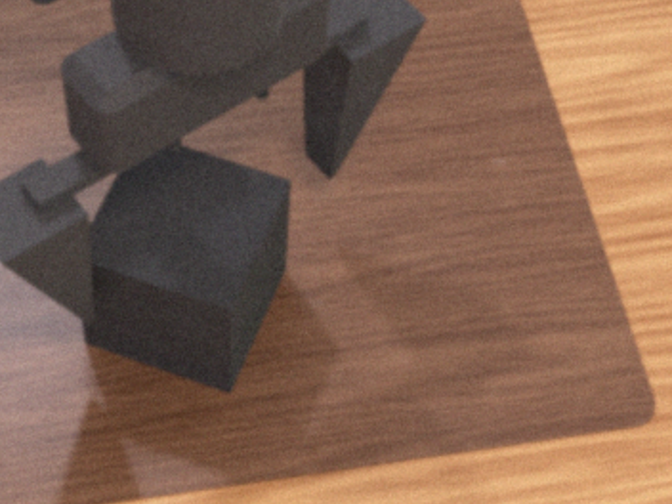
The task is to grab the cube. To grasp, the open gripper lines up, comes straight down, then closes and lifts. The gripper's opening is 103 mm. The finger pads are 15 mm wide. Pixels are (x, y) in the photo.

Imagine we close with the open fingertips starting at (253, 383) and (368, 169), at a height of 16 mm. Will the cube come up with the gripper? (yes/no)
no
